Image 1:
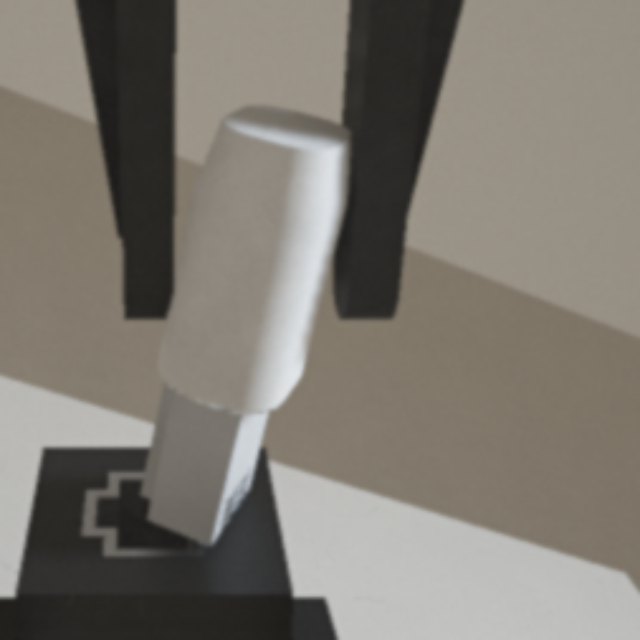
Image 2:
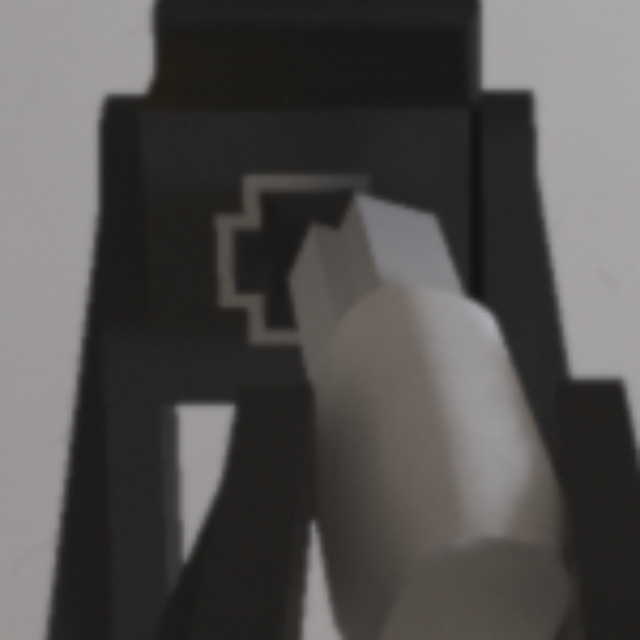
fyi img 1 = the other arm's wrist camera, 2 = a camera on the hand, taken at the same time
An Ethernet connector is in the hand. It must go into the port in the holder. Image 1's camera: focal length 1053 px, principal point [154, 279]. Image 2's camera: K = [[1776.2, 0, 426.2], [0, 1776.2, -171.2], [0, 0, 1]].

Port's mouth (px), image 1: [154, 512]
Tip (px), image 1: [199, 505]
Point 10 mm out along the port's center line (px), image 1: [154, 424]
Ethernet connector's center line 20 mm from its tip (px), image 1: [241, 326]
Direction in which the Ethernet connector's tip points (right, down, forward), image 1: [-0.18, 0.91, 0.38]
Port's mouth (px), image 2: [308, 260]
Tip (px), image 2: [366, 267]
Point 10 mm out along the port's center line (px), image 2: [299, 331]
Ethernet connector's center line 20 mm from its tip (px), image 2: [411, 426]
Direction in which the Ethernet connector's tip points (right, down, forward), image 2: [-0.18, -0.29, 0.94]
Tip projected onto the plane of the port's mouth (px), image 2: [367, 261]
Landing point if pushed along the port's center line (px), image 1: [199, 513]

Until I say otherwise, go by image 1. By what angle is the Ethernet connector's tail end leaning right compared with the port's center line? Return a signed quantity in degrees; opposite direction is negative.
10

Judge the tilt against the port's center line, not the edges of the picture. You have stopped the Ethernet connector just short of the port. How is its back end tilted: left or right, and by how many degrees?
Right, 10°

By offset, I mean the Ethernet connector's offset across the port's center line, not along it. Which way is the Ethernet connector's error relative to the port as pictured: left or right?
Right

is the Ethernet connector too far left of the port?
no

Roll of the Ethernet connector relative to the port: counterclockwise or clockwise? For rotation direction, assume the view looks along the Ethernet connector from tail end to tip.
Clockwise

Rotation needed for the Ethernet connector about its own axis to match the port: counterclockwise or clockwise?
Counterclockwise

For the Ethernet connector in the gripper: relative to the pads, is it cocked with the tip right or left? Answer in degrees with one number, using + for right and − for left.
-10
